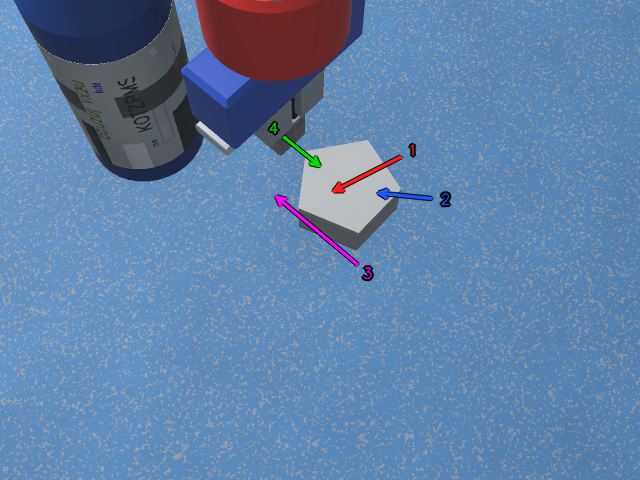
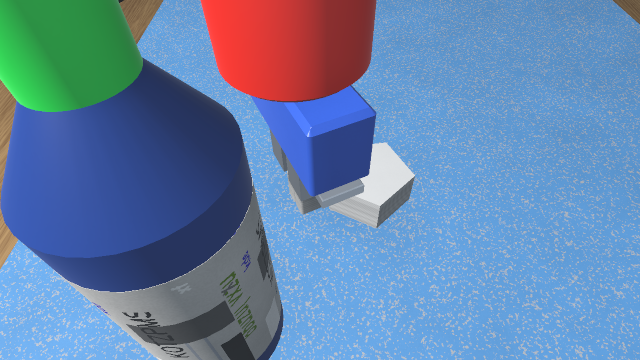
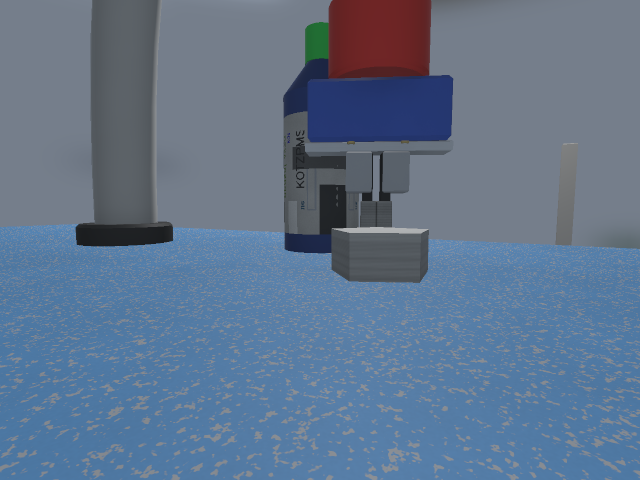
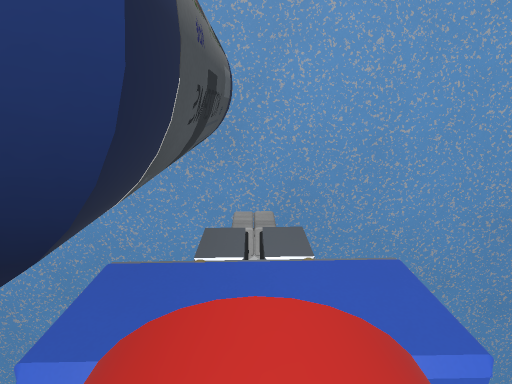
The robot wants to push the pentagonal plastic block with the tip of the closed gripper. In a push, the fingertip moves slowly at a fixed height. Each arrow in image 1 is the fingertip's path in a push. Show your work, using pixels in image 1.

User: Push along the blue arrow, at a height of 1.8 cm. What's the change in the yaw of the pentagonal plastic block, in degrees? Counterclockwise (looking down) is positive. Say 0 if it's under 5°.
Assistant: Center of mass: (345, 193)
Path: (431, 198) to (378, 193)
The line of the push goes through the center of mass.
That leaves almost no lever to turn it.
Answer: 0
